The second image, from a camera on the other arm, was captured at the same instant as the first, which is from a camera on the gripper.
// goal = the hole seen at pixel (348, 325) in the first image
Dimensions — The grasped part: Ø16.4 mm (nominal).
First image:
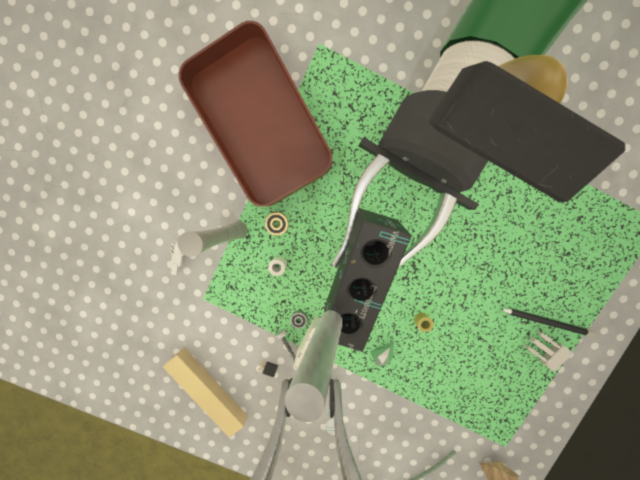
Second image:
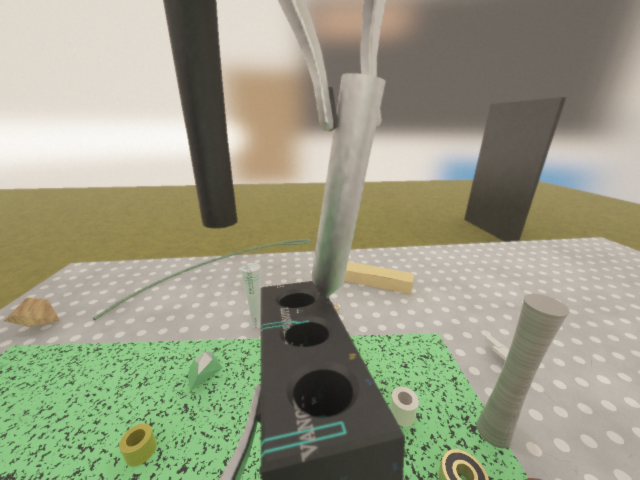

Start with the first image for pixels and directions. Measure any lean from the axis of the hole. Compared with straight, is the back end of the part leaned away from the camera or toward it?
Toward the camera
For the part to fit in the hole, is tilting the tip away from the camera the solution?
No
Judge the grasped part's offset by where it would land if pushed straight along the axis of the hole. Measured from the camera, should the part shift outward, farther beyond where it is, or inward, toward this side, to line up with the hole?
Outward
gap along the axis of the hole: 1 mm
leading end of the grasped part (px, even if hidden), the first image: (332, 316)
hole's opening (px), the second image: (297, 297)
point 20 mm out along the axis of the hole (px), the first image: (349, 342)
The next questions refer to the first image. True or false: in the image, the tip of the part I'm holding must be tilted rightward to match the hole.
False
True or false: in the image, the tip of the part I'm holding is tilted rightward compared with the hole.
True
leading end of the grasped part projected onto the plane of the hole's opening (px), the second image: (324, 297)
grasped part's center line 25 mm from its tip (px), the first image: (328, 330)
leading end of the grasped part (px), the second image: (324, 295)
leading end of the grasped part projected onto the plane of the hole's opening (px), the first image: (332, 316)
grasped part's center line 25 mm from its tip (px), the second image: (332, 252)
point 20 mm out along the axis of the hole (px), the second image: (294, 261)
